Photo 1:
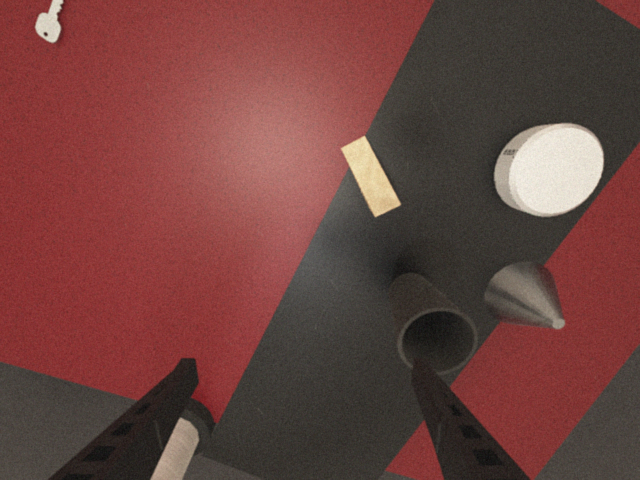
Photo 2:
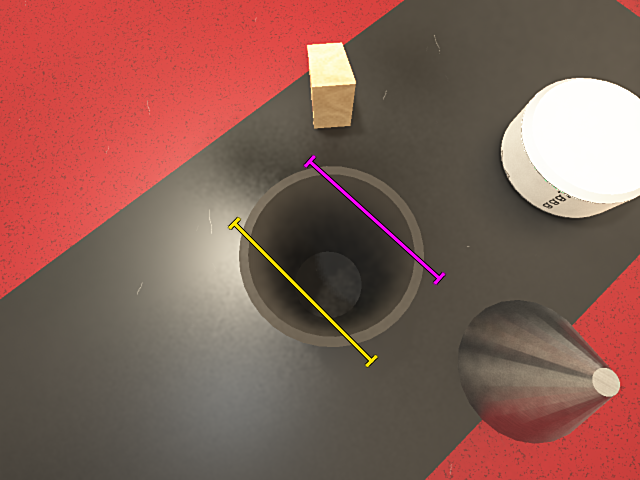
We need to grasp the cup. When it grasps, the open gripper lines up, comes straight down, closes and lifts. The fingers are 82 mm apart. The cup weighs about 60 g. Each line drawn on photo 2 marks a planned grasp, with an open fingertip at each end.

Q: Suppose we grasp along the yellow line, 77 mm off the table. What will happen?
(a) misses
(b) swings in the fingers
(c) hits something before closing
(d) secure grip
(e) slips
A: d
